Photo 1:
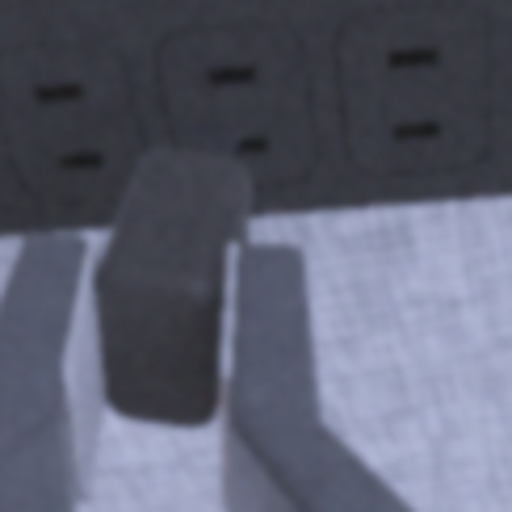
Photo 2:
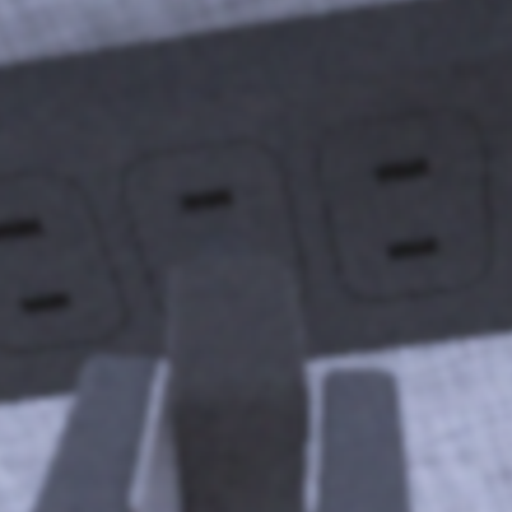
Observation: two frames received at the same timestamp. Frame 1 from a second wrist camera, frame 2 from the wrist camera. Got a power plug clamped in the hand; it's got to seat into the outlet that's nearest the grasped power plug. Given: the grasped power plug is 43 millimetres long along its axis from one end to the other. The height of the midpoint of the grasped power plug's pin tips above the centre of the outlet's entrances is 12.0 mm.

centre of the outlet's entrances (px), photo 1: (238, 112)
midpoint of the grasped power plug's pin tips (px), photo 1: (219, 162)
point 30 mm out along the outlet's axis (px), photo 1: (220, 226)
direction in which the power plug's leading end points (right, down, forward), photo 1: [0.15, -0.73, 0.67]
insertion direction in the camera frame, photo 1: [0.06, -0.73, 0.68]
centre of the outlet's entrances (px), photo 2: (217, 239)
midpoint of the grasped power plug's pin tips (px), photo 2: (226, 275)
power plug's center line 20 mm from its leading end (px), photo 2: (234, 362)
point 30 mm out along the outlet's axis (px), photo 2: (206, 365)
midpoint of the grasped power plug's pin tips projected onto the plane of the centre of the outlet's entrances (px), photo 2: (229, 229)
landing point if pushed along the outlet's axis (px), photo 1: (226, 120)
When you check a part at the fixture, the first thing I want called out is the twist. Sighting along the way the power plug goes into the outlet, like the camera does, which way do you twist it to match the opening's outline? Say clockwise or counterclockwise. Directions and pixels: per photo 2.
counterclockwise
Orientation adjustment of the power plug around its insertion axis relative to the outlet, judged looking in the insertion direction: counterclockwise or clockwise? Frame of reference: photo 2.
counterclockwise
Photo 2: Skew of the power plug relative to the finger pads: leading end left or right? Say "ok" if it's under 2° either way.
left
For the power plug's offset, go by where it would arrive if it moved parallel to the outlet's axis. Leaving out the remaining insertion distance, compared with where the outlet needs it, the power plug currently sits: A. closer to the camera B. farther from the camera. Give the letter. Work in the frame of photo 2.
A
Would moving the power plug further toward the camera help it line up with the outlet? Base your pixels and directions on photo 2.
No
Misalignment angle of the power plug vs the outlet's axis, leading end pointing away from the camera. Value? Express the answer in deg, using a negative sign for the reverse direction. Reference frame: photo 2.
1
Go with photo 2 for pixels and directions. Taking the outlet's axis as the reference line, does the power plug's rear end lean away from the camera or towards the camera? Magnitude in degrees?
1° towards
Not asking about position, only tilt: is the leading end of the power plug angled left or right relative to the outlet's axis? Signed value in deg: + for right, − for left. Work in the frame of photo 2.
-5
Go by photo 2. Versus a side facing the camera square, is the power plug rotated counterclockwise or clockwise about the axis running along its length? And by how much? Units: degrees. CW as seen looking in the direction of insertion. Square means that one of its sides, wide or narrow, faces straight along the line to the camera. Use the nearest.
2° clockwise
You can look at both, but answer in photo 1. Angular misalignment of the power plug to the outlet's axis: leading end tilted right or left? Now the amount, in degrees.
5° right
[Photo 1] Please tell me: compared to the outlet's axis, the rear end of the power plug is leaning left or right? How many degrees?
5° left
